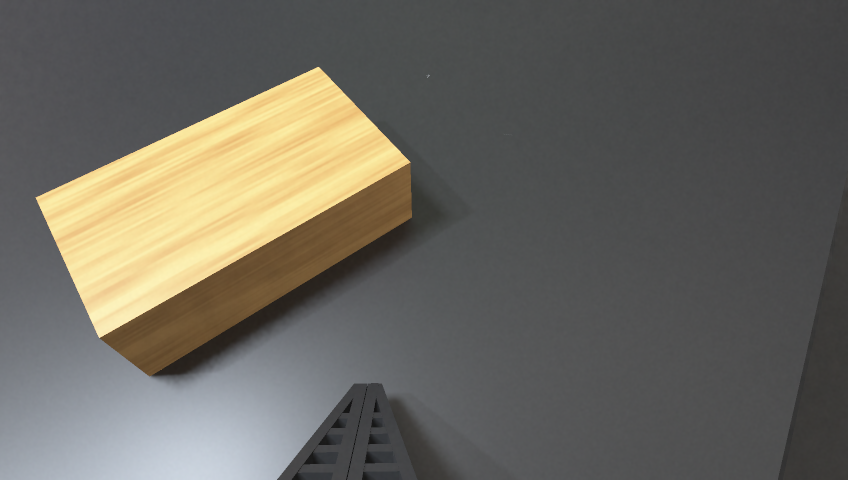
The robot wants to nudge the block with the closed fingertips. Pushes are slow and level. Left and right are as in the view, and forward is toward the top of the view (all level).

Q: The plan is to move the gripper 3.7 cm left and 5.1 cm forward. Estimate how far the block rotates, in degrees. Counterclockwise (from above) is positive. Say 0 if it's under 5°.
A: 0

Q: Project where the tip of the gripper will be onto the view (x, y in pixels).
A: [258, 230]

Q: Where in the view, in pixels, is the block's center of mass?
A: [241, 208]

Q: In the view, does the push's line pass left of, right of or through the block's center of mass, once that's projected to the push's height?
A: Through it
